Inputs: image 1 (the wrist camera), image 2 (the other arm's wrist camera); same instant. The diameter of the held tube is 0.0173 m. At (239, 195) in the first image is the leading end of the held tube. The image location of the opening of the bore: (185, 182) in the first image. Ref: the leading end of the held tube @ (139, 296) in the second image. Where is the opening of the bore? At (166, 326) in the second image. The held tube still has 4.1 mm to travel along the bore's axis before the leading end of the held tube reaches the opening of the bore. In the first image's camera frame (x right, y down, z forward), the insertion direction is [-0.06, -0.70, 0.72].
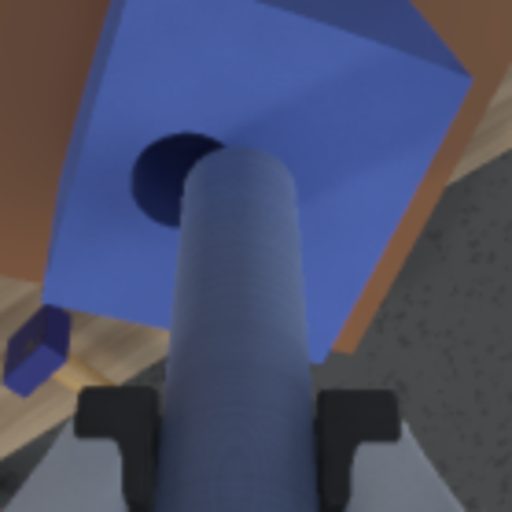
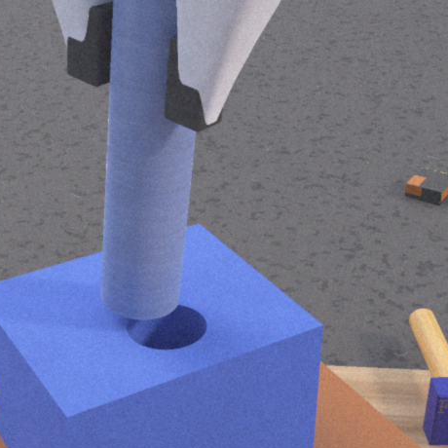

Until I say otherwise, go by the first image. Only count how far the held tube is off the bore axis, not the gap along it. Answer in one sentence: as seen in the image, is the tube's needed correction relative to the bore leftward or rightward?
Its needed correction is leftward.

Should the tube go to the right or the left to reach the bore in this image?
The left

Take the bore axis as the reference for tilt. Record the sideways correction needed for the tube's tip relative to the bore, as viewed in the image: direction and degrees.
Left, 6°

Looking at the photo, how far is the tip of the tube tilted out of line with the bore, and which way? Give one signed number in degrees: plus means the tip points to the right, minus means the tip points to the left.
6°

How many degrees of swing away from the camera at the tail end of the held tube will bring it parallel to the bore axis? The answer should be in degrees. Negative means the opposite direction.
-2

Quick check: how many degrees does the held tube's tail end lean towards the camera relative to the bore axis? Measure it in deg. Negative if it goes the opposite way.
-2

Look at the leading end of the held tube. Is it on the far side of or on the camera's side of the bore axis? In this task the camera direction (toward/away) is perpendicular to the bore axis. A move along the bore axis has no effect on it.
Far side
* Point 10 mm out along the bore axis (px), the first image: (188, 215)
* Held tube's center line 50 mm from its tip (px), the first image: (237, 445)
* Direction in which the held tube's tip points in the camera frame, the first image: [0.03, -0.73, 0.69]
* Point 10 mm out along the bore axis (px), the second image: (165, 287)
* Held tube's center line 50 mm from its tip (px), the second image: (155, 82)
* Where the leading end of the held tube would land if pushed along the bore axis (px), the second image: (140, 311)
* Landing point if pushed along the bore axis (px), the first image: (237, 182)

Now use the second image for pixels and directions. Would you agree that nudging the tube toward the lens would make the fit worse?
No

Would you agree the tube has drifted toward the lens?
No
